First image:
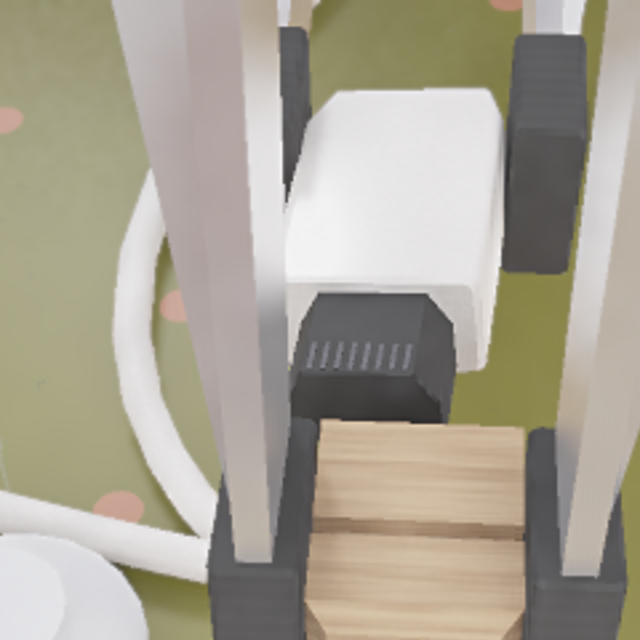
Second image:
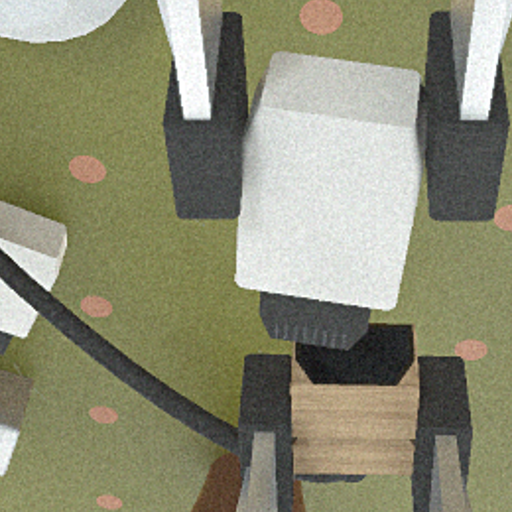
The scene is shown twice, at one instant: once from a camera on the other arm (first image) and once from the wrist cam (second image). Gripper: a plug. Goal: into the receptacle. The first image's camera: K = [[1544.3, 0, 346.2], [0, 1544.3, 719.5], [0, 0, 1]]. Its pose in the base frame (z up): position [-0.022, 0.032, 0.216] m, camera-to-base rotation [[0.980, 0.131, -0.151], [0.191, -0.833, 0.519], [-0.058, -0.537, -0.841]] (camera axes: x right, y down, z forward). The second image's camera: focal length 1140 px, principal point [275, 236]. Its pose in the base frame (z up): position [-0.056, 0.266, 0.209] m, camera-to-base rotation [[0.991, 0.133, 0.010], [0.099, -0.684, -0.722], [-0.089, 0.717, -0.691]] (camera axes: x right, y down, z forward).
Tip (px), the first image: [362, 409]
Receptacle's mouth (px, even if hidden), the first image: [420, 469]
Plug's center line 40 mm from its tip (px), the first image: [411, 149]
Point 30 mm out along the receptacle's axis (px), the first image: [429, 265]
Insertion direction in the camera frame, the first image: [-0.06, 0.82, -0.56]
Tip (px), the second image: [313, 318]
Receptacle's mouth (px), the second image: [354, 353]
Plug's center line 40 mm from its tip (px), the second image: [339, 108]
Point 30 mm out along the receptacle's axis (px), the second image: [358, 206]
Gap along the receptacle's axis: 8 mm
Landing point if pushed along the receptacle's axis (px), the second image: [314, 353]
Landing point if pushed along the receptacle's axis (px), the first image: [357, 466]

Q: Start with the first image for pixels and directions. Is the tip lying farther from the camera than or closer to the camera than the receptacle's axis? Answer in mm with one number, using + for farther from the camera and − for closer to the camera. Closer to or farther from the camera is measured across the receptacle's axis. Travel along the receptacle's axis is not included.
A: 0

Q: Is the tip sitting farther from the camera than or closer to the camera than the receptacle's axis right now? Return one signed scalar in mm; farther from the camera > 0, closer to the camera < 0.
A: 0

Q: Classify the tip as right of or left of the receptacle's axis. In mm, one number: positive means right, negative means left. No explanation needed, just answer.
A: -6

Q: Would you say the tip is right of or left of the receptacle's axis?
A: Left

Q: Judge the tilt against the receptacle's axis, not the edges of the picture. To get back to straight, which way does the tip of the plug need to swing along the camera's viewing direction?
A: Toward the camera

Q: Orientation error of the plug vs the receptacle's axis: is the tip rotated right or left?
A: Left

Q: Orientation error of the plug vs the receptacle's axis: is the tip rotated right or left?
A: Left

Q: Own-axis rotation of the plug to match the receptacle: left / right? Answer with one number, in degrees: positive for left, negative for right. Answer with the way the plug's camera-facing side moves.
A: -6.7
